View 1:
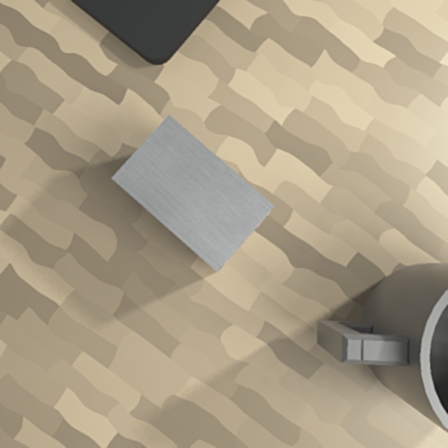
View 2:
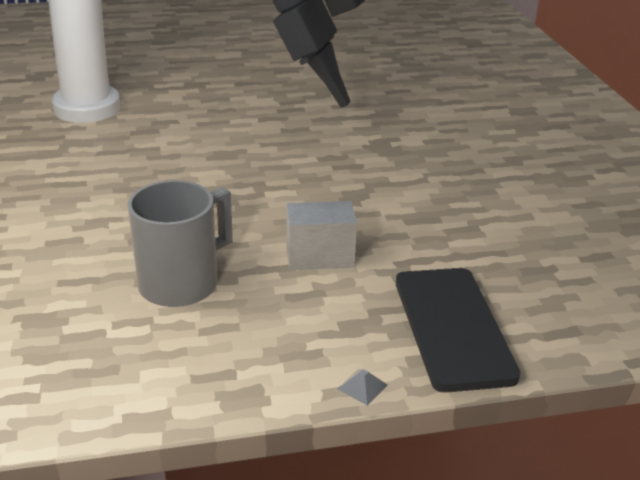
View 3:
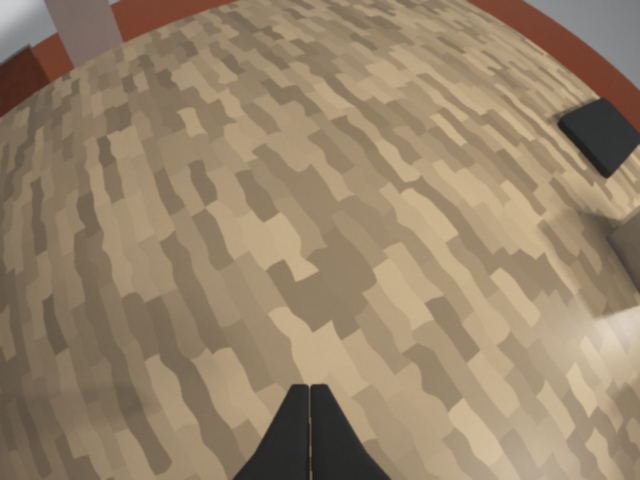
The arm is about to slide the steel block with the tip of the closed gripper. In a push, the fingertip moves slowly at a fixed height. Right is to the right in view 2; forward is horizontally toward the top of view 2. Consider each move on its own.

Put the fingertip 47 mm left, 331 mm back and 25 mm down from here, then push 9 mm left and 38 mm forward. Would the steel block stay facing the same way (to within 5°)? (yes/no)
no

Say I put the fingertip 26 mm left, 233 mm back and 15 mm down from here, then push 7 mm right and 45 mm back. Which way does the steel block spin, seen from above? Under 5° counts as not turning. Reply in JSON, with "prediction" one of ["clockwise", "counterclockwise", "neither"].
{"prediction": "clockwise"}

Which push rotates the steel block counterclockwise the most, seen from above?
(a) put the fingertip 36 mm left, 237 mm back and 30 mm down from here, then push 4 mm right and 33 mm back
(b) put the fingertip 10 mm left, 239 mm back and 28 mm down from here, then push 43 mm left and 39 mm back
(b)
